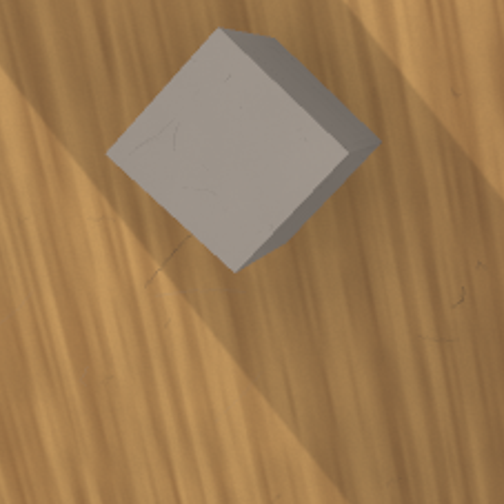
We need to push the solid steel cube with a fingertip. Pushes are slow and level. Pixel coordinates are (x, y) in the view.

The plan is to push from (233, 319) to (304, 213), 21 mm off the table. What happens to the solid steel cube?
It slides, and turns counterclockwise by about 30° (seen from above).

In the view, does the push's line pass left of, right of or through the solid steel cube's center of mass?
Right of it

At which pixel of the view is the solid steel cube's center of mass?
(256, 147)

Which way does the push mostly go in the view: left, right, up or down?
up
